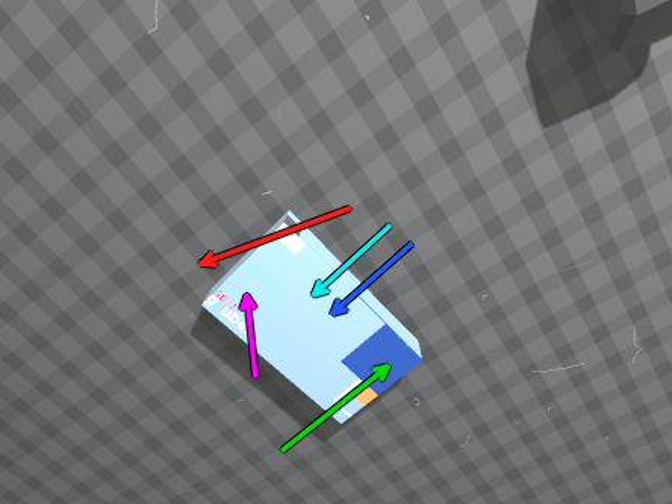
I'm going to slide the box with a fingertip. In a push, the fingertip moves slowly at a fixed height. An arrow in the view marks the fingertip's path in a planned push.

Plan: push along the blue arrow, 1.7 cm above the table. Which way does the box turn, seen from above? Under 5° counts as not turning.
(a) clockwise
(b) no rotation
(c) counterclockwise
b
